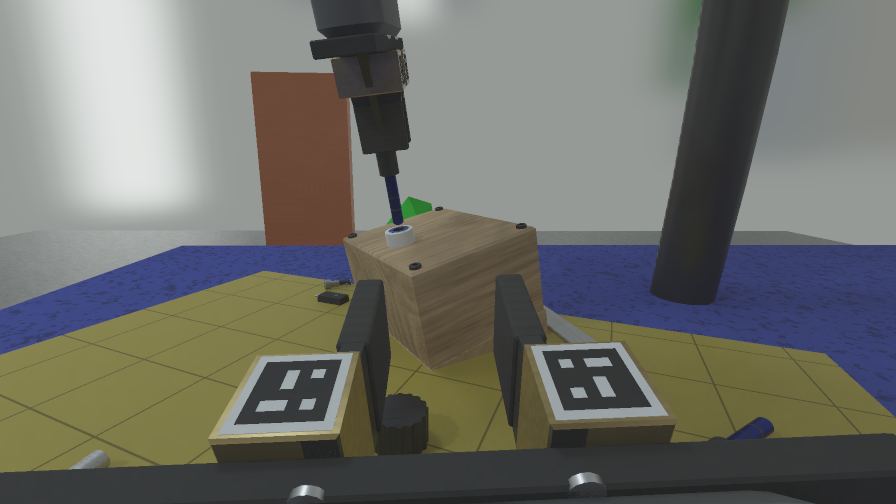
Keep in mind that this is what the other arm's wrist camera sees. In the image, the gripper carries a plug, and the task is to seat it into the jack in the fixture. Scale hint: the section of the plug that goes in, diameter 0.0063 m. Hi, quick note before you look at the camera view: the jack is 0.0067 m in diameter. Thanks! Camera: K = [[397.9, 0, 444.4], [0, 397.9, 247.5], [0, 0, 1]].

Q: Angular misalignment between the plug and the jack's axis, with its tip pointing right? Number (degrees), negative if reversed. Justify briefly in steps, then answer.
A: Tip at (398, 223)
30 mm back along its center line: (389, 173)
If it were straight, that would be at (387, 172)
The difference has a component of 1.5 px right
At about 1.81 px/mm, that's 1.5 / 1.81 = 0.8 mm
Its tail end leans asin(0.8 / 30) = 2° that way, so its tip points left
=> -2

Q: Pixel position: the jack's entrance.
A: (398, 229)

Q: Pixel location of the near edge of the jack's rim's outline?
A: (399, 230)

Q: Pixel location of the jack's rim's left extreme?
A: (393, 230)

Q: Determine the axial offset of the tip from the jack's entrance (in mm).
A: 2.4

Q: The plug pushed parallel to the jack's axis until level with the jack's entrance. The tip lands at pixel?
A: (399, 227)
